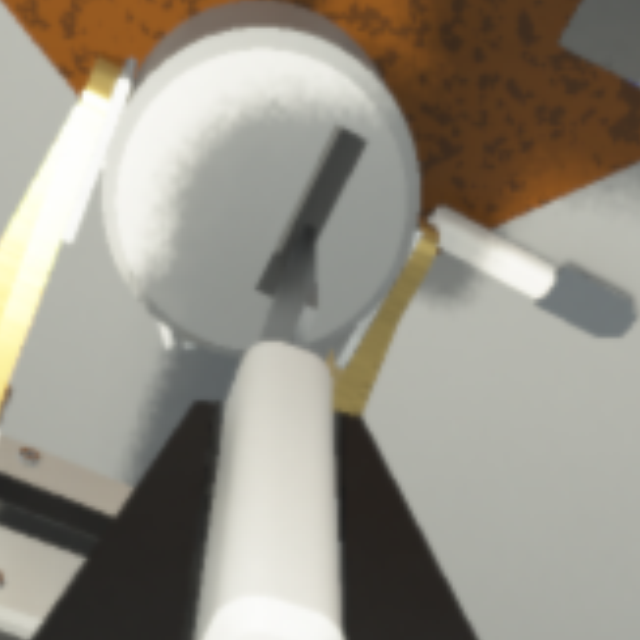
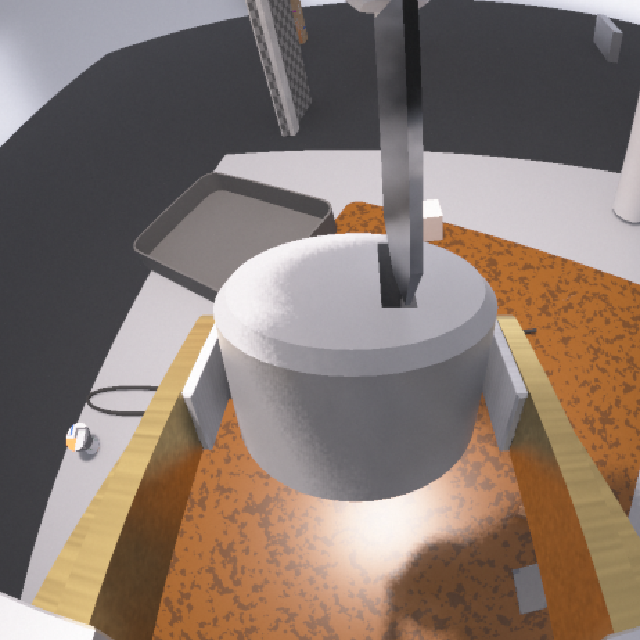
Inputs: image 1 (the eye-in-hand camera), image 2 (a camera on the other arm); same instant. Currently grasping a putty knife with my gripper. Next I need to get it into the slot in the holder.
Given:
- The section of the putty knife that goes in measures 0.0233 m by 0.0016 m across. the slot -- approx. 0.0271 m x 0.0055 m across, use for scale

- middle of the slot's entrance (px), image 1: (309, 217)
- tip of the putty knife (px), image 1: (282, 281)
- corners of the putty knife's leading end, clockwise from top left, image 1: (292, 247), (297, 249), (273, 313), (268, 312)
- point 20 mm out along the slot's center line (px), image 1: (318, 261)
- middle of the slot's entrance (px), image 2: (394, 270)
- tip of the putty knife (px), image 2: (401, 287)
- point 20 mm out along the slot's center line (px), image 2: (397, 157)
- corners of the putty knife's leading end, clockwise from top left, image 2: (393, 272), (397, 272), (410, 304), (405, 305)
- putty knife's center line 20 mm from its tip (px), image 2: (398, 159)
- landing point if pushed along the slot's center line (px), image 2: (400, 296)
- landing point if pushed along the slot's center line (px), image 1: (282, 277)

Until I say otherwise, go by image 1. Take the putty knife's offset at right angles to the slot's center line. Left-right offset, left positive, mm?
5.6 mm

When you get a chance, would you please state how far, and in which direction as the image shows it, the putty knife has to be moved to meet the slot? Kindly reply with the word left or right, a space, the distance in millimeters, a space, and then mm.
right 5.6 mm

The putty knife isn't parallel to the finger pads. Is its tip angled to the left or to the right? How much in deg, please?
0 degrees

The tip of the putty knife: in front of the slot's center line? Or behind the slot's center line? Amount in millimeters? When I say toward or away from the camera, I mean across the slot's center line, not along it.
8.4 mm behind

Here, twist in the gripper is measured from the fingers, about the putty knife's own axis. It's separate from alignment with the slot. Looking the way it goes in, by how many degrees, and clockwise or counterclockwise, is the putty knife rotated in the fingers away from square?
It's rotated 16° clockwise away from square.

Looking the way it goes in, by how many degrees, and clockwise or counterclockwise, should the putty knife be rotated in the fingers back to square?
It should be rotated 16° counterclockwise back to square.

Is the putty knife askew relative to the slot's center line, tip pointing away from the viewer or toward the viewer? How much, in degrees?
1 degree away

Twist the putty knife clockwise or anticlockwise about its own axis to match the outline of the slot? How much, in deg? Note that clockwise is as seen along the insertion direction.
6 degrees clockwise

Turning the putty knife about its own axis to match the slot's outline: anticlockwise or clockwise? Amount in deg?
6 degrees clockwise

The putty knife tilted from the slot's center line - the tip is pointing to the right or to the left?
right

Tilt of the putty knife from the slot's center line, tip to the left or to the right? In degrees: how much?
3 degrees right

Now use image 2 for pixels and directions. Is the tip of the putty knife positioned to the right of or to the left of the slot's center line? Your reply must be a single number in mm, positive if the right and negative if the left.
1.2
